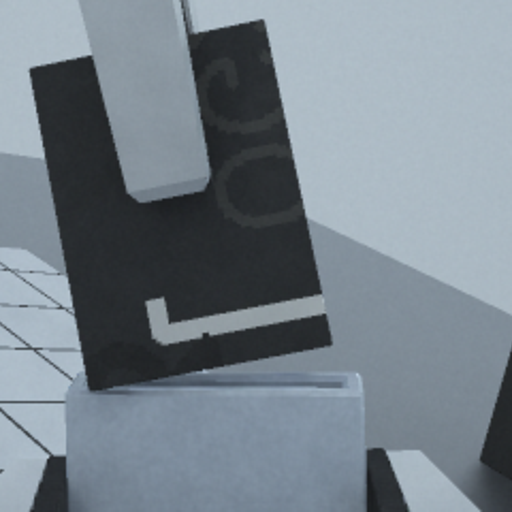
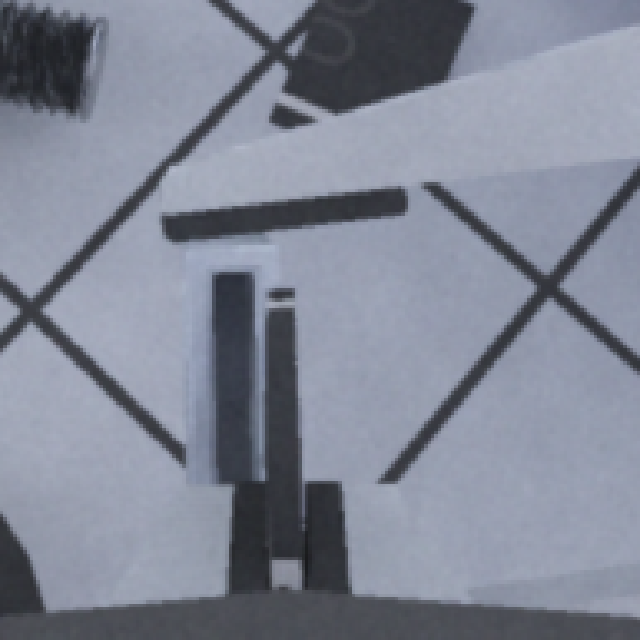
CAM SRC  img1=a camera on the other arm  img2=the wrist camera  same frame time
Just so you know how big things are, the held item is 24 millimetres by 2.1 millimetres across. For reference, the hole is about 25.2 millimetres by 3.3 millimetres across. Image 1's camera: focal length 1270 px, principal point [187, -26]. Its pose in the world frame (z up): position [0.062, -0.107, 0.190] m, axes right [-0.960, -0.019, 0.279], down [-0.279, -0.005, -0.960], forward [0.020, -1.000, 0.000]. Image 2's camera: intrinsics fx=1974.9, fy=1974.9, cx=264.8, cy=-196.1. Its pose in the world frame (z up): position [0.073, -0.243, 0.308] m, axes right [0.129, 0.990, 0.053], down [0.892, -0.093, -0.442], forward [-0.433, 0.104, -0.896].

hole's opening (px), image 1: [215, 380]
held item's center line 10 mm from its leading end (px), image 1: [190, 264]
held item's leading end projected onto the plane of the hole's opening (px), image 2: [285, 440]
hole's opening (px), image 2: [237, 442]
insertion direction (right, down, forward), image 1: [0.02, 1.00, -0.03]
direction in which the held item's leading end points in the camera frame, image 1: [0.20, 0.97, -0.12]
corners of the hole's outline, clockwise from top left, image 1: [93, 375], [342, 376], [342, 386], [87, 385]
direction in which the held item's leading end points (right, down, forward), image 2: [0.01, -0.04, 1.00]
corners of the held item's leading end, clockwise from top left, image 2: [266, 288], [294, 287], [307, 602], [279, 603]
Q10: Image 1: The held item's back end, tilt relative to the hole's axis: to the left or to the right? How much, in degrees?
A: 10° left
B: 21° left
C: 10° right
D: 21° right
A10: A
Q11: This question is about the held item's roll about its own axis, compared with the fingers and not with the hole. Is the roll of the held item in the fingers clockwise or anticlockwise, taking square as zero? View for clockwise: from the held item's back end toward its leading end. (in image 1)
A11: anticlockwise
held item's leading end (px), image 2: [287, 446]
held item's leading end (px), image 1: [211, 367]
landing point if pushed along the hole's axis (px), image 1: [211, 391]
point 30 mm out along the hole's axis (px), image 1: [208, 79]
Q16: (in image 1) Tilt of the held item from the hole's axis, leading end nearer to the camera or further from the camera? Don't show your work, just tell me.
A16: nearer
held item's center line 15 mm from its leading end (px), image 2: [288, 526]
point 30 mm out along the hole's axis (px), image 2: [260, 524]
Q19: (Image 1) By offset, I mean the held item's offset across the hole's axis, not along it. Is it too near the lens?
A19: Yes
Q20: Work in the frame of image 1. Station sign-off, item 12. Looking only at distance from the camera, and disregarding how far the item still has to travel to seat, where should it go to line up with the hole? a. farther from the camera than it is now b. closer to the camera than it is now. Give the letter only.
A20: a
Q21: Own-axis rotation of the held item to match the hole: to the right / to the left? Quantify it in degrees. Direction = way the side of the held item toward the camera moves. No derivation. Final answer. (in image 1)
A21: 1° left
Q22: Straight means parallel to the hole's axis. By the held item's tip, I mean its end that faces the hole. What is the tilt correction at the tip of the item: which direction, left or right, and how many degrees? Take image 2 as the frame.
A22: Left, 4°
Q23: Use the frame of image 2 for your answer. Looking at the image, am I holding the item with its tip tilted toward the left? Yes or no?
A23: No
